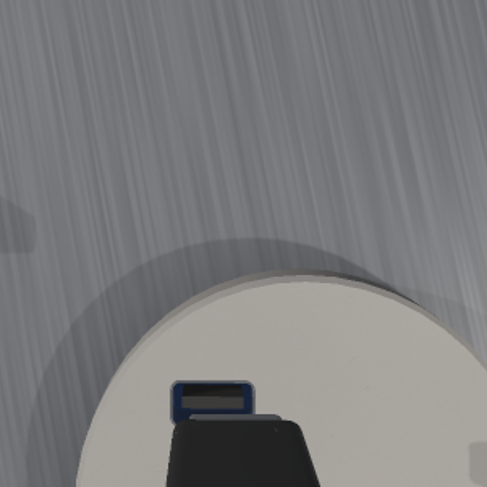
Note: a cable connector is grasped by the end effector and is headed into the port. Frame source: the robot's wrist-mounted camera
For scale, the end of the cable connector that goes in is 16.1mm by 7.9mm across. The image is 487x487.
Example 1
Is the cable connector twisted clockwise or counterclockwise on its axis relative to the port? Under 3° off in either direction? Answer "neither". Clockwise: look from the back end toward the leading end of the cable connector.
neither
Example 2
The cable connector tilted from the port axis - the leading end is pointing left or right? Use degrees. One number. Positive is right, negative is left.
0.0
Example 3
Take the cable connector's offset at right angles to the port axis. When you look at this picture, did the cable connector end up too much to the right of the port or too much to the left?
right
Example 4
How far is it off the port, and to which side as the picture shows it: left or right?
4 mm to the right
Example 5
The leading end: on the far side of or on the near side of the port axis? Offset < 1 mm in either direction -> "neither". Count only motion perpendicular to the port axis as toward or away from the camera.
near side
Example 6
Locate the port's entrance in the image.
(212, 403)
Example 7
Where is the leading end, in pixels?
(235, 437)
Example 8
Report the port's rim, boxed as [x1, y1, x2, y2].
[172, 382, 252, 425]
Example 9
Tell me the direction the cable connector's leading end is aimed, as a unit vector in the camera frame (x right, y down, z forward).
[0.02, 0.07, 1.00]
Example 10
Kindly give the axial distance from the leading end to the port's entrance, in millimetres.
25
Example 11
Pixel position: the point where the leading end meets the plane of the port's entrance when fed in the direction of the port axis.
(230, 385)
